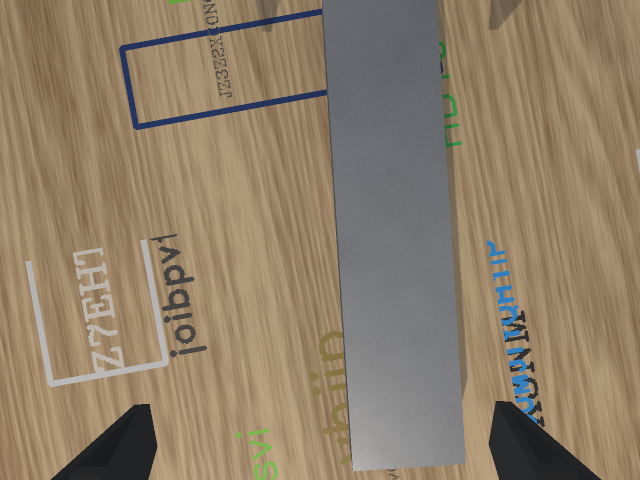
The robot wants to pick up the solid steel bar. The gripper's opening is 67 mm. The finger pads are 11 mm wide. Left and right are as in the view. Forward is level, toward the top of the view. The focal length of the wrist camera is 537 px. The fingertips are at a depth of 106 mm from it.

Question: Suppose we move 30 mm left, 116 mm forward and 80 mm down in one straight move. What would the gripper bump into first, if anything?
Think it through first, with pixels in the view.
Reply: Path of the gripper's tip: (322, 424) to (236, 10)
Height above the table: 78 mm to -2 mm
After 106 mm, a finger hits the solid steel bar at (364, 96).
Answer: The solid steel bar

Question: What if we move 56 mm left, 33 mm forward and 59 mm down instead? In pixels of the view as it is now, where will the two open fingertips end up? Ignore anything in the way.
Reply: (29, 251) and (247, 249)

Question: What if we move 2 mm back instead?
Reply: (153, 436) and (491, 433)

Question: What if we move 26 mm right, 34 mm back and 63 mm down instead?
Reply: (297, 464) and (509, 462)
